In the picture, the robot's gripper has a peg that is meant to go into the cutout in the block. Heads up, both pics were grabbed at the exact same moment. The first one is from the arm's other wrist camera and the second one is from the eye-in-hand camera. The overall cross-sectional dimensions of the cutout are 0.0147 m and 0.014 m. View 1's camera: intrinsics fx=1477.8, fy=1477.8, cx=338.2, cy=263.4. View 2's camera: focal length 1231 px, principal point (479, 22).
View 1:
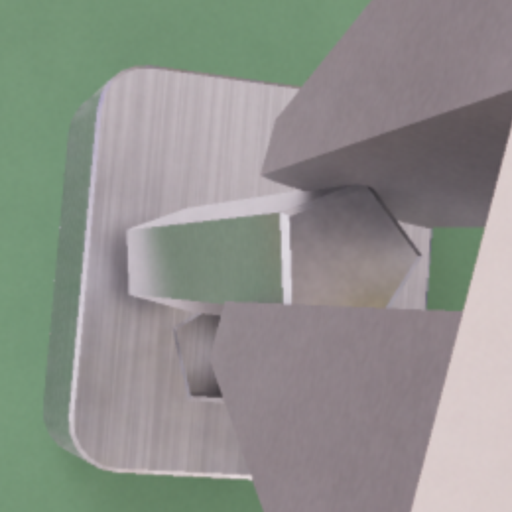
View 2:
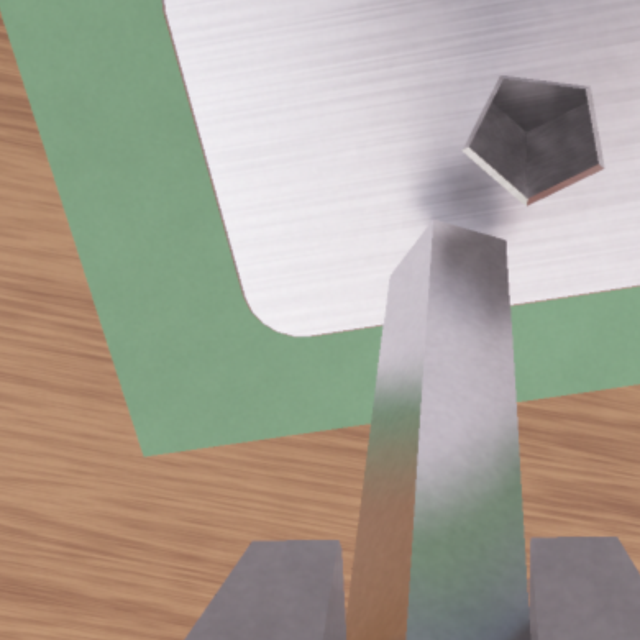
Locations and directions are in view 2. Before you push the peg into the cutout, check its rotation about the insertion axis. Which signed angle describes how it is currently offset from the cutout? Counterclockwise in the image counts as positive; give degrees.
-10°
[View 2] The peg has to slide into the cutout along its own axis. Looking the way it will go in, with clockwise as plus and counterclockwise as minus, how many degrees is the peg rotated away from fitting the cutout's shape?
+10°
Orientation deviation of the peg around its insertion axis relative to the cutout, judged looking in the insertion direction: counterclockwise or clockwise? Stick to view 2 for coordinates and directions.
clockwise
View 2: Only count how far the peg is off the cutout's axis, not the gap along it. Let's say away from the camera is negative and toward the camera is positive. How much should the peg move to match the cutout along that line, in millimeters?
+12.8 mm
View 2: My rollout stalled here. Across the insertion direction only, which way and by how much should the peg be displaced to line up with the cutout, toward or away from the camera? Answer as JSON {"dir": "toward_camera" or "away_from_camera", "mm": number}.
{"dir": "toward_camera", "mm": 12.8}
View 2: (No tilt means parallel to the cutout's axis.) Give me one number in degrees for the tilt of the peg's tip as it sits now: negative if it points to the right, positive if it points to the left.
+2°
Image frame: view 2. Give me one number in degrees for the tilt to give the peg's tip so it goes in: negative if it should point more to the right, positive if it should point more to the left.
-2°
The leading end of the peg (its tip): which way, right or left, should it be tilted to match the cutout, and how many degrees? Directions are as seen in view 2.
Right, 2°
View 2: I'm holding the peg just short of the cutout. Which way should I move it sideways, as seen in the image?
Right.
